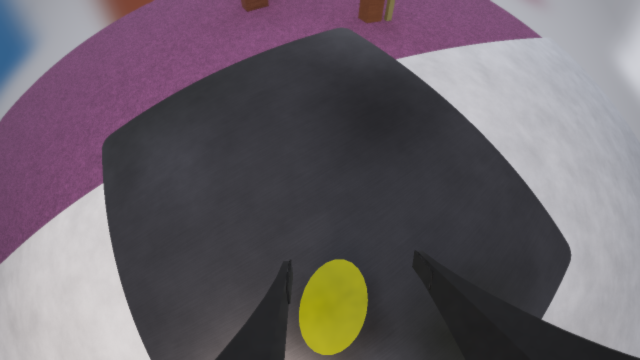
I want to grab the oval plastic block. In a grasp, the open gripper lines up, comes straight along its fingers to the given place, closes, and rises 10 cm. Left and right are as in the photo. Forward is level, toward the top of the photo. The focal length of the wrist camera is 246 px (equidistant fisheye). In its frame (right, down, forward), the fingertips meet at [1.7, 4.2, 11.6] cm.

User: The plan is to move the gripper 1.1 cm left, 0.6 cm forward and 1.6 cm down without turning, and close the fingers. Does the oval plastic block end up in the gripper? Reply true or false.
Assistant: false
